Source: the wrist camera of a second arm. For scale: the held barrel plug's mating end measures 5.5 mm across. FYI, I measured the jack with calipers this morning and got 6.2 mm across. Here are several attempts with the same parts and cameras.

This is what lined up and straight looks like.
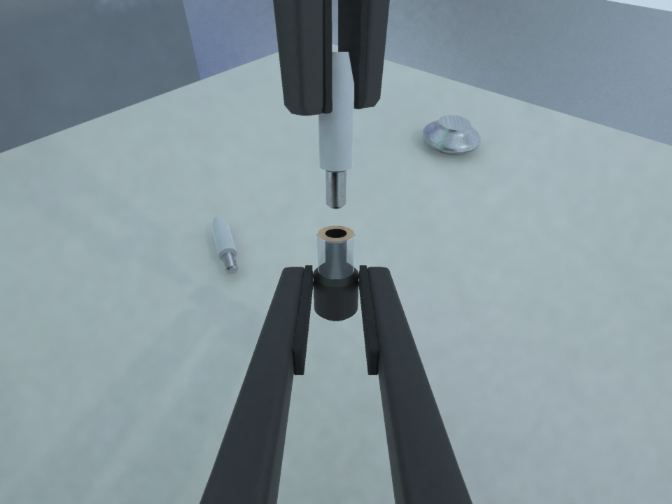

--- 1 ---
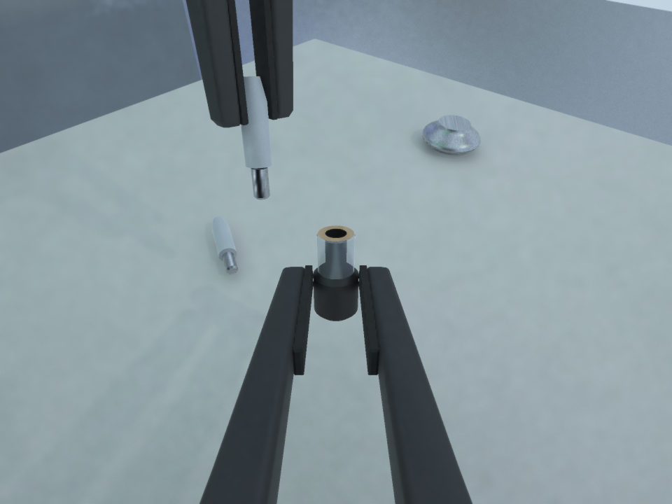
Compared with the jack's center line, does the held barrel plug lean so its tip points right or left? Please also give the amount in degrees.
0°

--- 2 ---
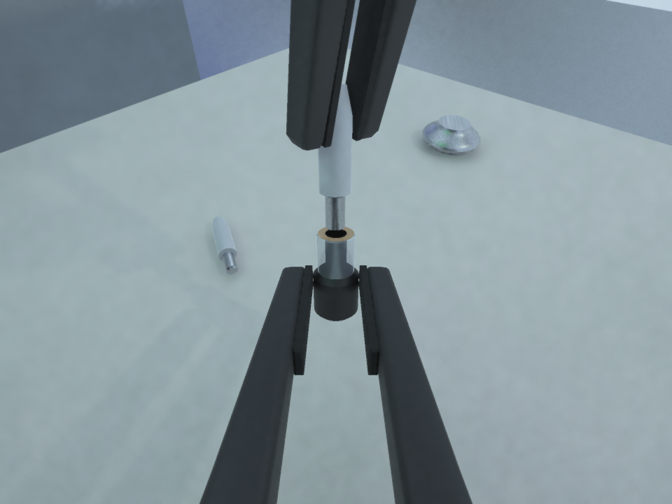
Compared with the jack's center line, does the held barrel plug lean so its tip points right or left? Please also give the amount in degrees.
0°

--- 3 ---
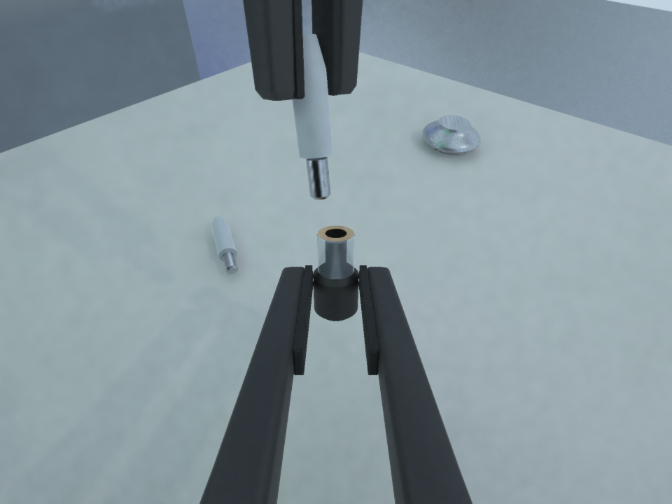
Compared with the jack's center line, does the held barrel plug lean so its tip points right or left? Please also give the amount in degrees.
right, 5°

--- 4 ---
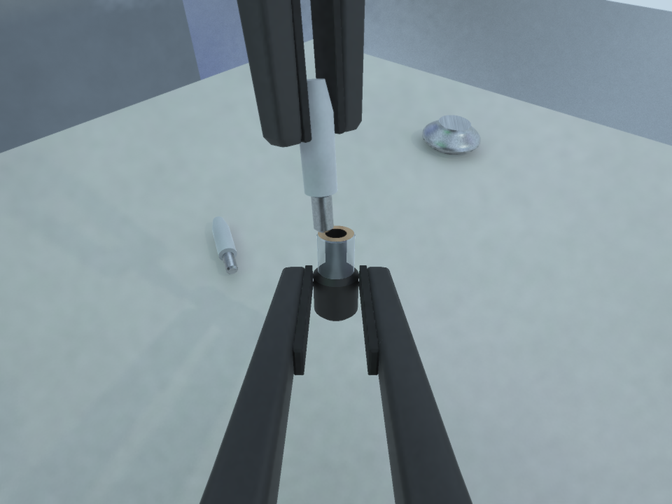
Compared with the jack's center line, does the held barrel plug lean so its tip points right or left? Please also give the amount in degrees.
right, 3°

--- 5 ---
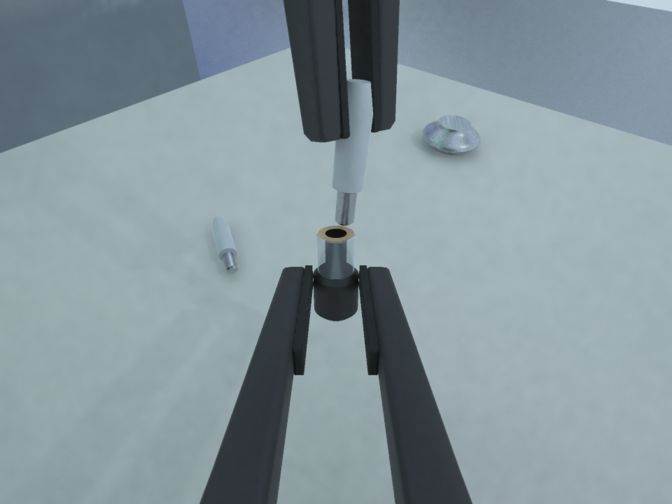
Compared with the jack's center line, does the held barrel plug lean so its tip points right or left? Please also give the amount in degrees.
left, 5°

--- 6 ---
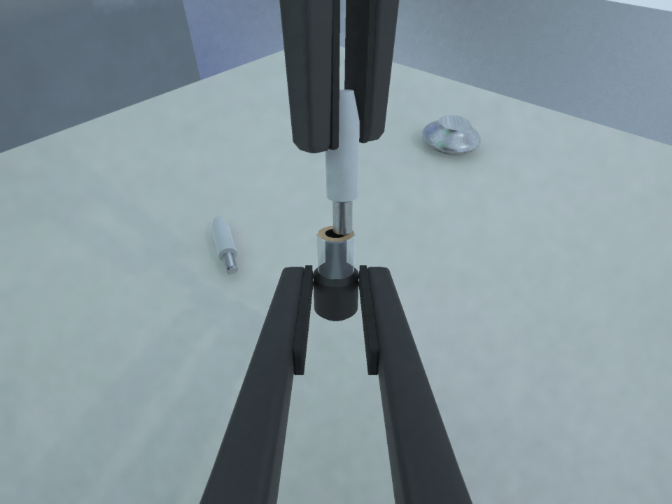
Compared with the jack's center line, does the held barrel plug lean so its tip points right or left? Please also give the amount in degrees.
right, 1°

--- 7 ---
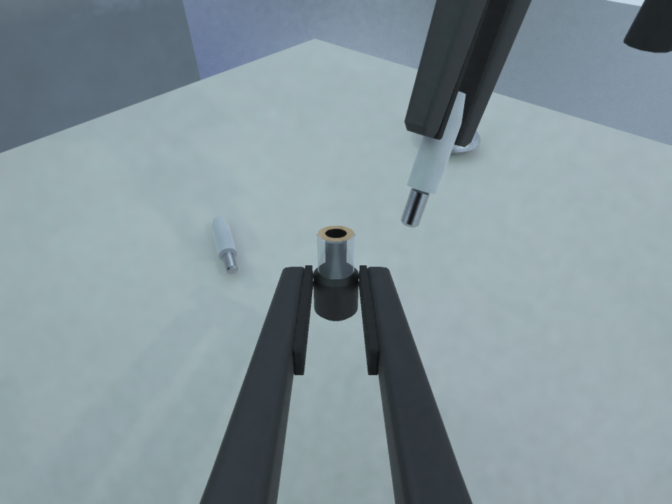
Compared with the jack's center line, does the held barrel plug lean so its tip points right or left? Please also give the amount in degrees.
left, 14°
